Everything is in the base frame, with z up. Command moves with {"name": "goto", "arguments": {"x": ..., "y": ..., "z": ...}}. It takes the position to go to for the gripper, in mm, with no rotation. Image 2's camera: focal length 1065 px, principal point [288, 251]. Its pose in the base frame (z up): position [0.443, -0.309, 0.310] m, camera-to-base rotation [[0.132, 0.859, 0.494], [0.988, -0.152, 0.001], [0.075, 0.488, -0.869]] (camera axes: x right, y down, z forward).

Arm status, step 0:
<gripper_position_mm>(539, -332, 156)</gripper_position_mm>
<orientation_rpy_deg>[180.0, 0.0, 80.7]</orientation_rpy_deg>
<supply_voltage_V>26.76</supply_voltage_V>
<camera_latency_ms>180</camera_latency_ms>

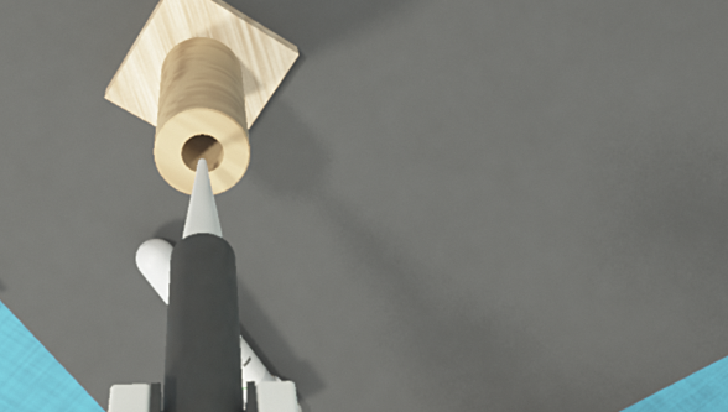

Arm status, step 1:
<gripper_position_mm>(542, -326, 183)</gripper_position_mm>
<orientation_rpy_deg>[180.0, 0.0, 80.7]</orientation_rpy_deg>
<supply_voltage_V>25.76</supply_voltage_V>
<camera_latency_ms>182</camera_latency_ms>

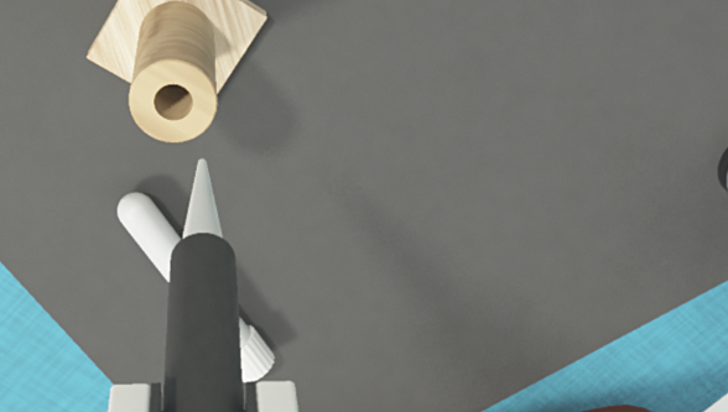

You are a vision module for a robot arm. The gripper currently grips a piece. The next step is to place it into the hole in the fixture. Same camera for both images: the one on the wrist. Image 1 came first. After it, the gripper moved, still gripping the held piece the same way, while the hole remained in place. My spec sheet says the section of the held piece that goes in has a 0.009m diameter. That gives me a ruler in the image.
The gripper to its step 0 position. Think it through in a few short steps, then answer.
Now at (542, -326, 183)
Move by (-3, -6, -27)
x: 542 - 3 = 539
y: -326 - 6 = -332
z: 183 - 27 = 156
Answer: {"name": "goto", "arguments": {"x": 539, "y": -332, "z": 156}}
